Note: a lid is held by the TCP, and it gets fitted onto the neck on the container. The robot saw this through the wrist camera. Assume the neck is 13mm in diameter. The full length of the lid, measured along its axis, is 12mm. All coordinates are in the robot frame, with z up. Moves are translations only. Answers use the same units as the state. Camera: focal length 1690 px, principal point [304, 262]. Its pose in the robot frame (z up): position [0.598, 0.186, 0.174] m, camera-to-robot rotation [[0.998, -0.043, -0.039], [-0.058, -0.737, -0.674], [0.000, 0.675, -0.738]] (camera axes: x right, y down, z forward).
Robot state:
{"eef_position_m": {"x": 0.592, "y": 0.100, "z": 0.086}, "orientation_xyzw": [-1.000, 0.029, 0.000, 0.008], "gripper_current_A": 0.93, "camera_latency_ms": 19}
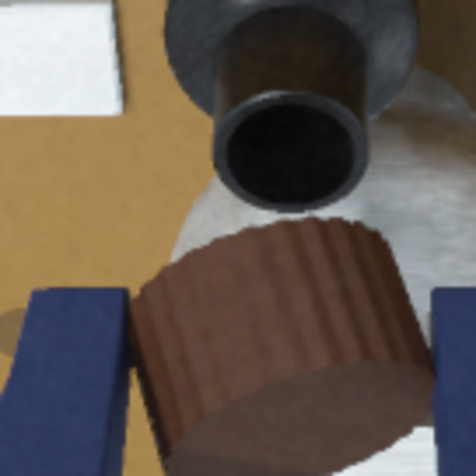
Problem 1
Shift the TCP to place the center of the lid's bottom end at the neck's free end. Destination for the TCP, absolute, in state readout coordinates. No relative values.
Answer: {"x": 0.594, "y": 0.098, "z": 0.068}
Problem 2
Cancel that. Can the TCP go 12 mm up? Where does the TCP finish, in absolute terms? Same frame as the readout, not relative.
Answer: {"x": 0.592, "y": 0.100, "z": 0.098}
